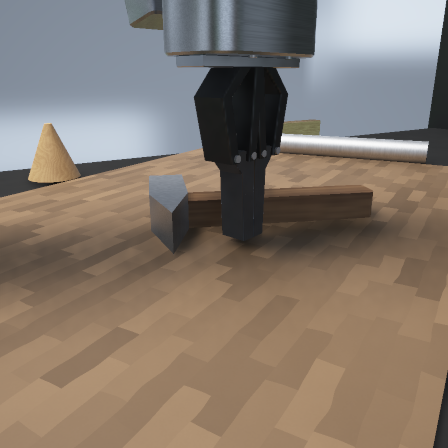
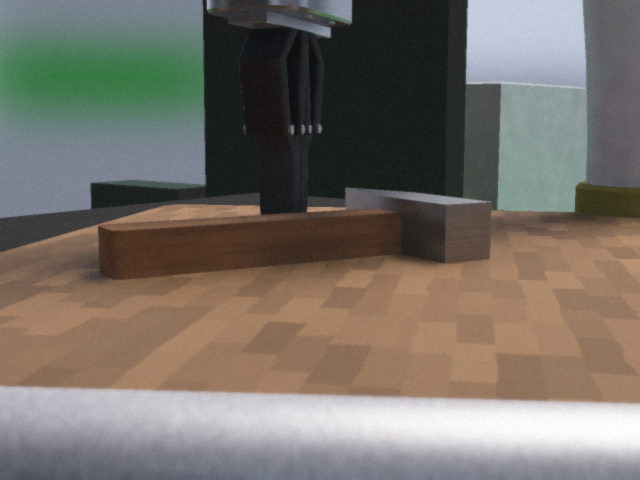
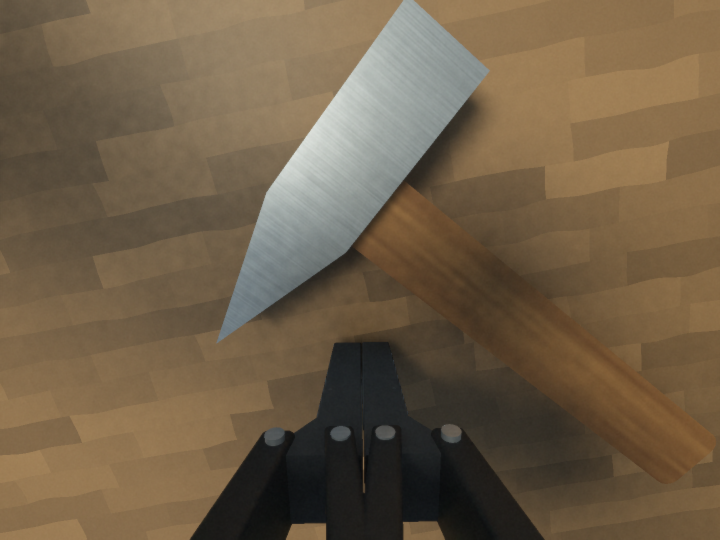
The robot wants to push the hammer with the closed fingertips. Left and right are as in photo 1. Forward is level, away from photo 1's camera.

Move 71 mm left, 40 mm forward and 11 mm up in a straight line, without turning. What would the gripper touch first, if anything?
The hammer
